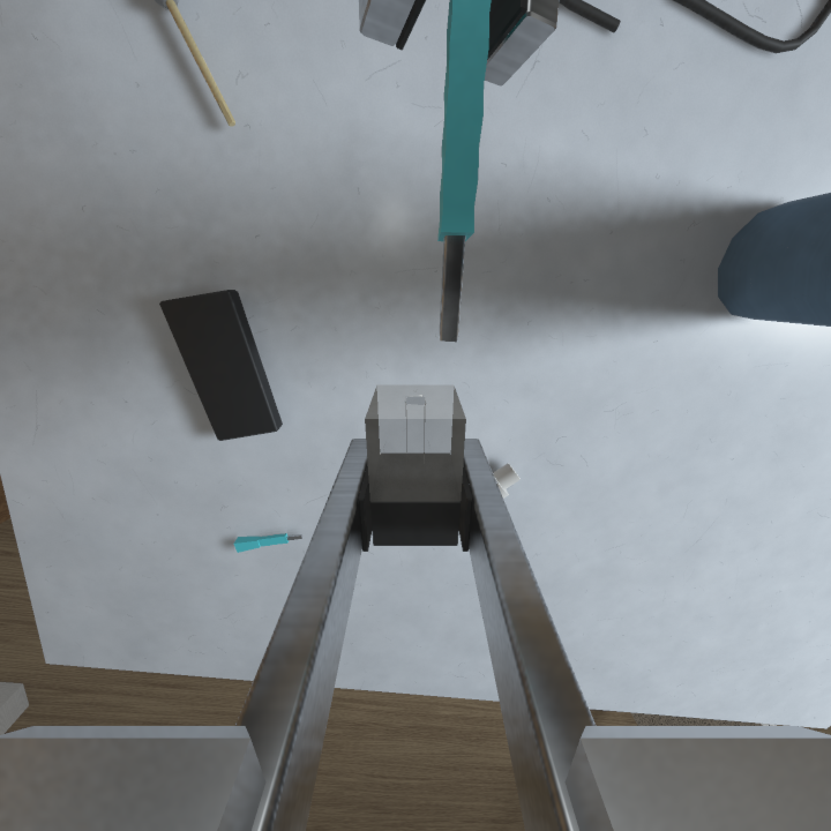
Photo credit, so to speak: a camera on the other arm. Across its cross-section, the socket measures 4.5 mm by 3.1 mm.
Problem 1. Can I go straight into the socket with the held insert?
Not yet. Move the held insert 4.9 mm to the left and 1.5 mm further from the camera. Then push it straight in.
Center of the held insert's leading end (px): (448, 339)
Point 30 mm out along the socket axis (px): (415, 180)
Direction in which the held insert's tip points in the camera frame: [-0.02, 0.93, 0.37]
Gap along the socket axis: 10.1 mm
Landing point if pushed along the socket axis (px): (445, 403)
